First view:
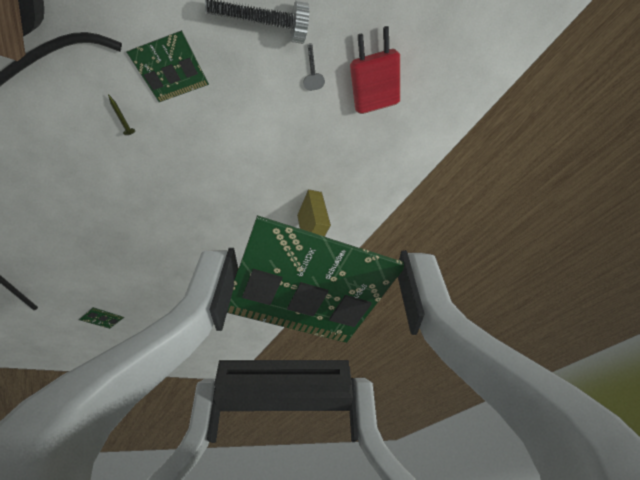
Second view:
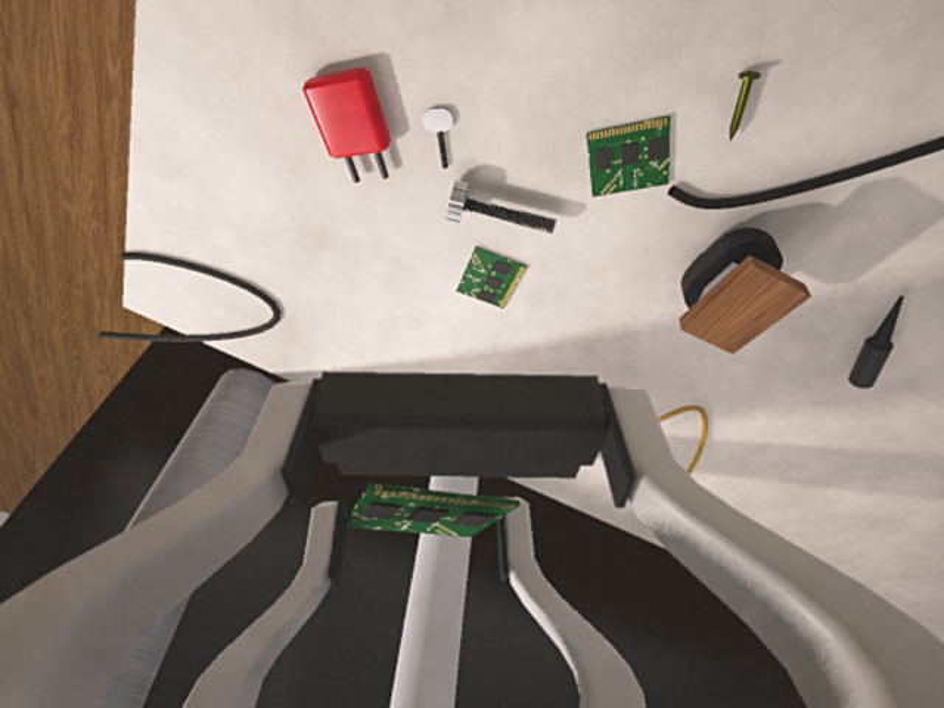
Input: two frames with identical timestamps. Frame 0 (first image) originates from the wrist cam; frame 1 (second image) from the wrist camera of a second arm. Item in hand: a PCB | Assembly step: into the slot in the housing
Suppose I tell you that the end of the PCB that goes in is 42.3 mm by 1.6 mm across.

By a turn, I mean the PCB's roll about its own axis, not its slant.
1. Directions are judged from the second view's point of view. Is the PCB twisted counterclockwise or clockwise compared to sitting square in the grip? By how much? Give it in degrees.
clockwise, 1°
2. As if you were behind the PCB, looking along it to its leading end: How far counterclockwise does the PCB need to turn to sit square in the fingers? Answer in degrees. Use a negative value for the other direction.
-1
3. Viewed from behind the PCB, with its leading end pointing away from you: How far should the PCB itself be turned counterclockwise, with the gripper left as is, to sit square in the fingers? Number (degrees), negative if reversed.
-1
